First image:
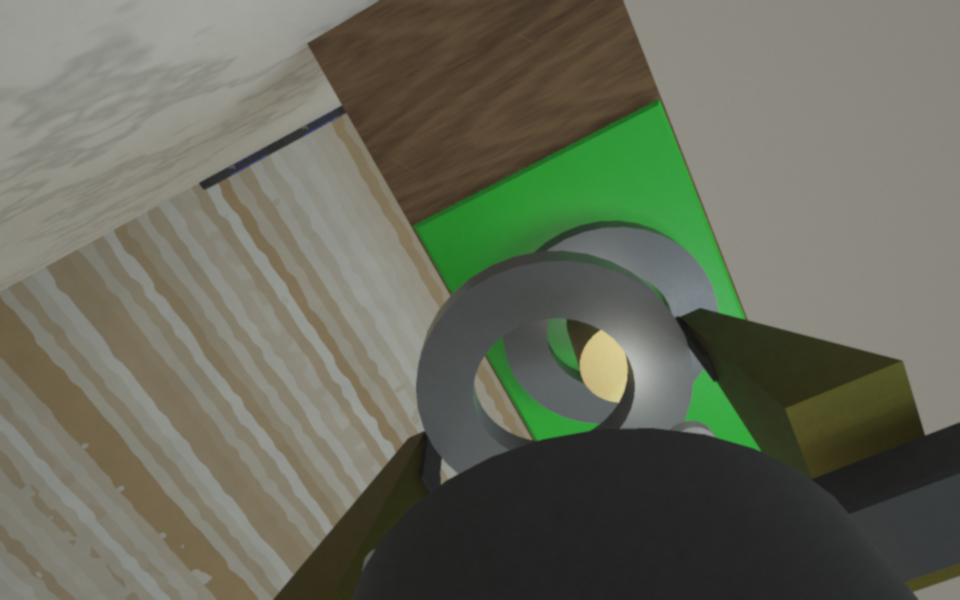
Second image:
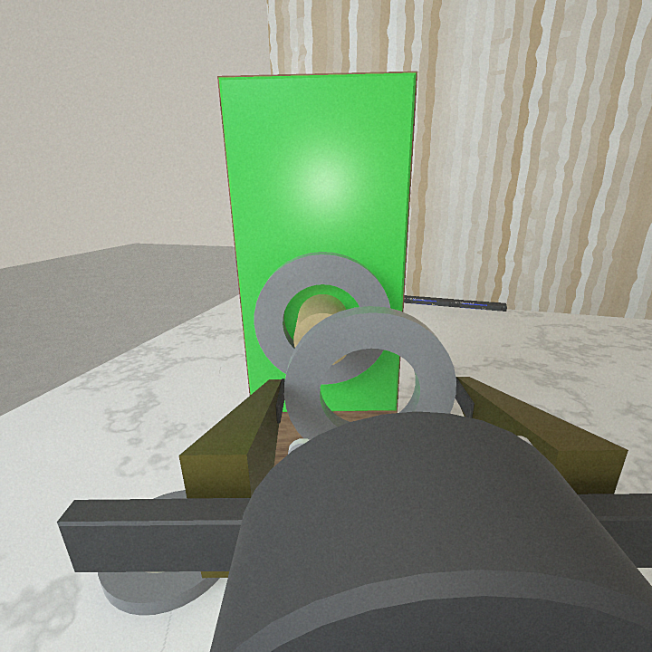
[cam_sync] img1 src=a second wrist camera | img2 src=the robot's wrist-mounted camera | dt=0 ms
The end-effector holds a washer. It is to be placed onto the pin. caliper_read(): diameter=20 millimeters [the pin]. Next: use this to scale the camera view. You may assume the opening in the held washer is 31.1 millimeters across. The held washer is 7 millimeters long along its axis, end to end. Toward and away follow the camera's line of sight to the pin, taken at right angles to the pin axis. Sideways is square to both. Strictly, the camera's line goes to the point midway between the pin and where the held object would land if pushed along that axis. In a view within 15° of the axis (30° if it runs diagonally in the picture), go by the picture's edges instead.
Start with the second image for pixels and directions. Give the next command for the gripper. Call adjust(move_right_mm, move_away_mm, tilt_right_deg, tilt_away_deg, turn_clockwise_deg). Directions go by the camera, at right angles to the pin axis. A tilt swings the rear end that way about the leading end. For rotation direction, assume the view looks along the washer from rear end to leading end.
adjust(-13.4, -12.1, 0, 0, 0)

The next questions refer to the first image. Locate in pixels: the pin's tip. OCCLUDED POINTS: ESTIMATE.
(624,363)

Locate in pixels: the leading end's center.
(550,376)

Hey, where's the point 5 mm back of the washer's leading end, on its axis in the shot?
(553,388)

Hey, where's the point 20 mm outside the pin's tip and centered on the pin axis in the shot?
(647,410)

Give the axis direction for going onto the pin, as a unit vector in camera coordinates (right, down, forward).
[0.01, -0.36, 0.93]

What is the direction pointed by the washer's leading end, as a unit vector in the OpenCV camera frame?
[0.01, -0.36, 0.93]

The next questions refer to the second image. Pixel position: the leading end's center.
(367,383)

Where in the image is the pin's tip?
(322,340)

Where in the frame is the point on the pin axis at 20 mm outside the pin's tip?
(322,366)

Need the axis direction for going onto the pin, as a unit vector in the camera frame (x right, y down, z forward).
[0.01, -0.36, 0.93]

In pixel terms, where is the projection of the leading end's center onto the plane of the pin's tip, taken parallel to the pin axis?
(364,368)

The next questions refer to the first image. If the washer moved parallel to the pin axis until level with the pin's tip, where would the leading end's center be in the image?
(545,351)

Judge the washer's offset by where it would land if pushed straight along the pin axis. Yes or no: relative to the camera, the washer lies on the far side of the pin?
No

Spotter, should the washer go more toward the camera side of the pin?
No
